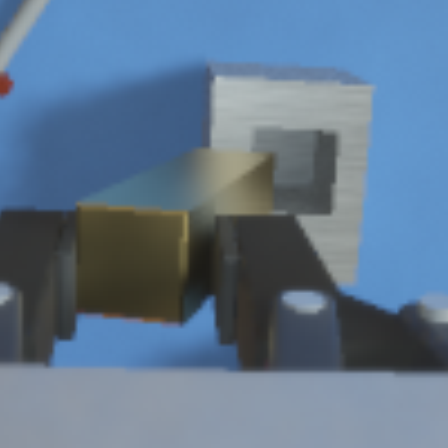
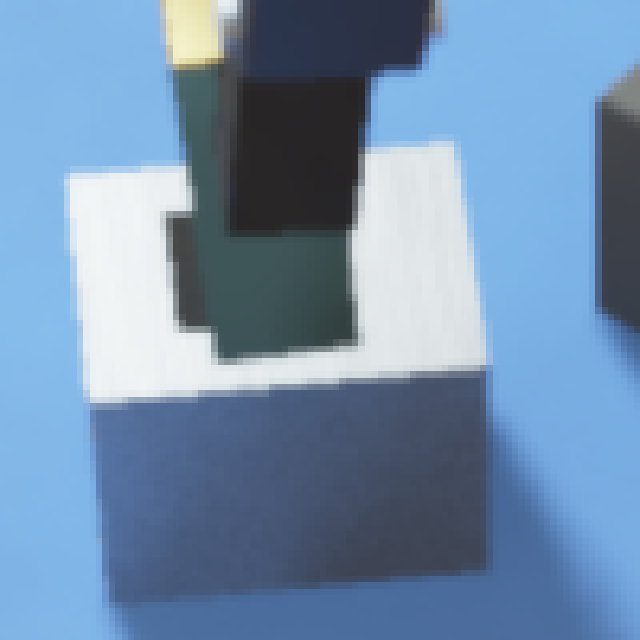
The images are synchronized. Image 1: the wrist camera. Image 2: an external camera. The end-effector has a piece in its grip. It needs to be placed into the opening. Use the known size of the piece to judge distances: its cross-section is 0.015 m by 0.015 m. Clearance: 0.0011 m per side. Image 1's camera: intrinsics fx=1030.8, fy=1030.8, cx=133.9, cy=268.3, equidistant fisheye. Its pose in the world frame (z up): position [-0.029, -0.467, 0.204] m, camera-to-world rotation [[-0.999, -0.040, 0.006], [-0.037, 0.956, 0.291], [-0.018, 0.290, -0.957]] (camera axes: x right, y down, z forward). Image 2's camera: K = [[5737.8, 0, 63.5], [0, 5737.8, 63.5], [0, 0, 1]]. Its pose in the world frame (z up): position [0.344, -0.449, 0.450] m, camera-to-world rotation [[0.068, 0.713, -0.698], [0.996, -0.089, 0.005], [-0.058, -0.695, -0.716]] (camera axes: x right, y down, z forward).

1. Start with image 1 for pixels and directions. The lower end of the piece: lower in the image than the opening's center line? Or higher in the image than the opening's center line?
Lower
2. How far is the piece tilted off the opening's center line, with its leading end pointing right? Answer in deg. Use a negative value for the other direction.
+16
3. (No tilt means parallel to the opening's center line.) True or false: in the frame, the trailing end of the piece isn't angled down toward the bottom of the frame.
True
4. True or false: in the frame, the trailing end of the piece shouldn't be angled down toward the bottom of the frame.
False
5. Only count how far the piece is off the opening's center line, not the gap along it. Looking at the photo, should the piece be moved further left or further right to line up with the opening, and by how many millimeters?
Further right, 12 mm
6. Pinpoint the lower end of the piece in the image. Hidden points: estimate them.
x=234, y=189
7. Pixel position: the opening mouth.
x=293, y=172
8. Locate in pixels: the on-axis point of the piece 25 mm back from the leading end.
x=203, y=211
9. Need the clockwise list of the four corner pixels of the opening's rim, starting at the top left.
x=253, y=127, x=339, y=131, x=332, y=216, x=247, y=212
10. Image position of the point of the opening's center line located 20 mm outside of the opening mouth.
x=307, y=194
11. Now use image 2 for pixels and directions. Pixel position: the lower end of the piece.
x=279, y=292
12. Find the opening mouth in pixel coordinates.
x=250, y=265
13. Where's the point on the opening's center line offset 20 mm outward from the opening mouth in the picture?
x=244, y=134
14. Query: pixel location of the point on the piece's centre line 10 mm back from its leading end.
x=273, y=249
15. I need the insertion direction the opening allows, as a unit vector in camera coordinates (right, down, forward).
[0.06, 0.70, 0.72]
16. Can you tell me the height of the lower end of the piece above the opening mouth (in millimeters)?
9
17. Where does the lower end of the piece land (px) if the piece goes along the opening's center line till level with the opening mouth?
x=281, y=351
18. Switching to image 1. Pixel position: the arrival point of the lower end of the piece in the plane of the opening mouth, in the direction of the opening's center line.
x=231, y=179
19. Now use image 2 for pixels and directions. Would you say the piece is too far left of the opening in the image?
No
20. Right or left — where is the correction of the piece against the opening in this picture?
Left
